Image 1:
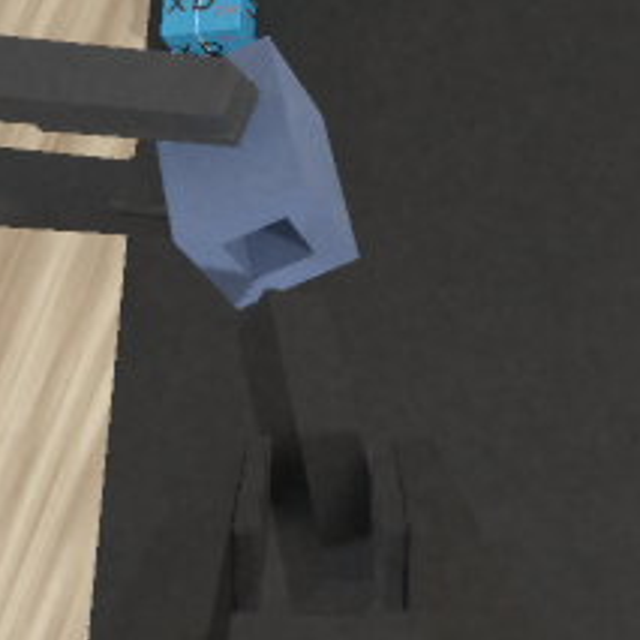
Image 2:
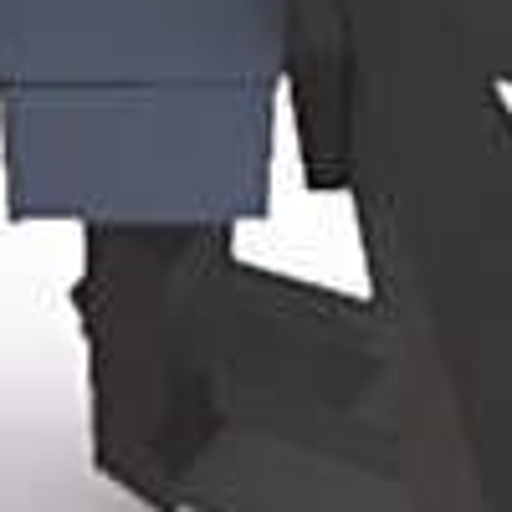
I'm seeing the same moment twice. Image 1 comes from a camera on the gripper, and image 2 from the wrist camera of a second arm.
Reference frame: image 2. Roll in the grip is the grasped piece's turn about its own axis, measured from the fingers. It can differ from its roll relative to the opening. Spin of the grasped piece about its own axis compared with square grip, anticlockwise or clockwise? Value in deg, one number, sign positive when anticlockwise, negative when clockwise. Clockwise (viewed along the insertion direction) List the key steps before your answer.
Across its tip, its midline runs from x=114, y=173 to x=204, y=231
Square in the fingers, that would run from x=135, y=159 to x=182, y=245
So it's rolled about 28° clockwise
So: -28
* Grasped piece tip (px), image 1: x=282, y=313
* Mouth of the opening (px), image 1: x=269, y=249
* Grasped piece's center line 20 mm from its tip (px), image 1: x=313, y=458
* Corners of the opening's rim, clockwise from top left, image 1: x=221, y=245, x=286, y=216, x=315, y=253, x=252, y=280
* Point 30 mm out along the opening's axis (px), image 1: x=315, y=460
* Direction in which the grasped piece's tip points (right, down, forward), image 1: [-0.20, -0.83, 0.52]
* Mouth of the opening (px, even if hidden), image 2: x=137, y=116
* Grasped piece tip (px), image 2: x=158, y=202
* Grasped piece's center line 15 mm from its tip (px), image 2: x=159, y=315
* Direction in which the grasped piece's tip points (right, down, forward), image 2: [-0.01, -0.68, -0.73]
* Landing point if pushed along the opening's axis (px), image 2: x=159, y=112
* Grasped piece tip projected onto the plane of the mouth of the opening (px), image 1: x=266, y=242
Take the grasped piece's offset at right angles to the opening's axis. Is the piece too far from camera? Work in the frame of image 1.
No
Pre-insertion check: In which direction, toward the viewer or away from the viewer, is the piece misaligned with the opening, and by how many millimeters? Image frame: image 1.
Toward the viewer, 1.5 mm
